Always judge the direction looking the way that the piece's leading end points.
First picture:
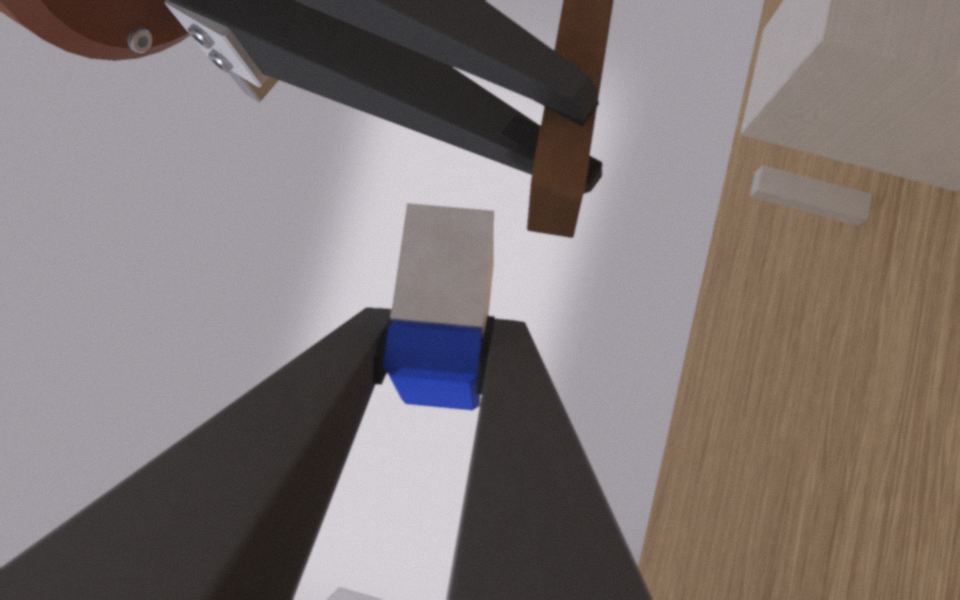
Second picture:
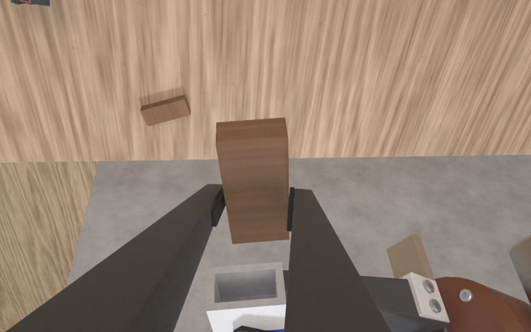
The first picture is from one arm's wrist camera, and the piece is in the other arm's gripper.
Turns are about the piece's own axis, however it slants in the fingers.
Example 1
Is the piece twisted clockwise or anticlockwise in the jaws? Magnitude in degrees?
9 degrees anticlockwise

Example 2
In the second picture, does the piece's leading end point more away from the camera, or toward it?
away
